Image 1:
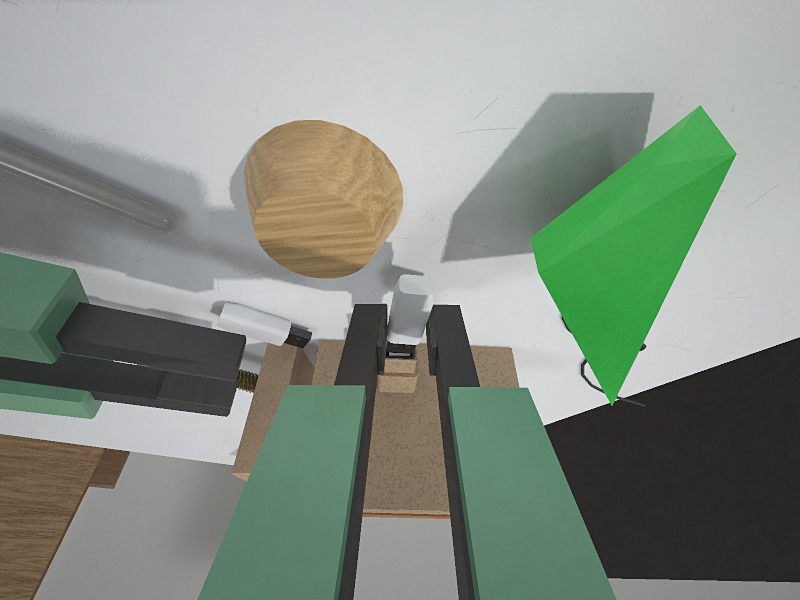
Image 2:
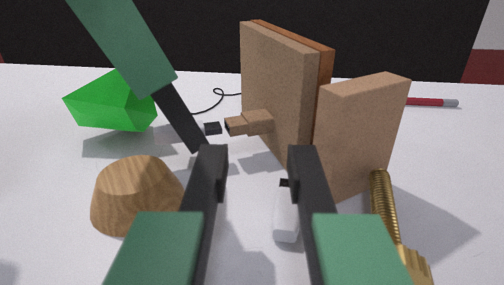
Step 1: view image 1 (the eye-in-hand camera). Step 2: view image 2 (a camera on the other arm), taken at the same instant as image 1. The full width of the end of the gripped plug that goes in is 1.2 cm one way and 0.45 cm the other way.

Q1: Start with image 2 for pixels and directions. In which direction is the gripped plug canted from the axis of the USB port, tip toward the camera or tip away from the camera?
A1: toward
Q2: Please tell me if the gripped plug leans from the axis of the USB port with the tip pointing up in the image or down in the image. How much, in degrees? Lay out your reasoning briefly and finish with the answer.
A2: Tip at [220, 127]
30 mm back along its center line: [177, 132]
If it were straight, that would be at [177, 134]
The difference has a component of 1.7 px up in the image
At about 1.49 px/mm, that's 1.7 / 1.49 = 1.1 mm
Its back end leans asin(1.1 / 30) = 2° that way, so its tip points down in the image
Answer: down, 2°
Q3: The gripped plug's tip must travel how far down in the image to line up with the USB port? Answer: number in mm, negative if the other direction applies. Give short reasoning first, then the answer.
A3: Tip at [220, 127], USB port at [227, 127]
Gap along the axis ≈ 4.4 mm
Pushed straight in, it lands at [227, 126]
Its miss has a component of 0.9 px up in the image
Scale that way ≈ 1.42 px/mm
Offset = 0.9 / 1.42 = 0.6 mm
Answer: 0.6
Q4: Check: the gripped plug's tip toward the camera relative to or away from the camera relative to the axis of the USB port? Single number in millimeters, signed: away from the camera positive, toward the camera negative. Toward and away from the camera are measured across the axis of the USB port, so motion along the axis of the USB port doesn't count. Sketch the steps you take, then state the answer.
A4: Image 2: tip at [220, 127], USB port at [227, 127]
Image 1: tip at [400, 348], USB port at [399, 351]
Let g be the gap along the axis, d the offset away from image 2's camera, and s the offset downward in image 2
s ≈ -0.6 mm
In image 2 it looks 4.2 mm out along the axis: 0.98 g + 0.22 d = 4.2
In image 1 it looks 0.1 mm across the axis (right is positive): 0.84 d - 0.54 s = 0.1
Solving: g = 4.3 mm, d = -0.3 mm
Answer: -0.3
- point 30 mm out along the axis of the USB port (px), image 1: [403, 313]
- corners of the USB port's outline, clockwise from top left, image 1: [386, 346], [413, 347], [413, 356], [385, 355]
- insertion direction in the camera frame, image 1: [-0.06, 0.61, 0.79]
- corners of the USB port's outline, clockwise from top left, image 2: [224, 120], [229, 128], [229, 134], [224, 126]
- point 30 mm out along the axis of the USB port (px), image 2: [184, 134]
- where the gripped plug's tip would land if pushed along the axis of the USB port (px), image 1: [399, 353]
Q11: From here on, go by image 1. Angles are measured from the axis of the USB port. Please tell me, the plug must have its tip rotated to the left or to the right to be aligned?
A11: To the right.
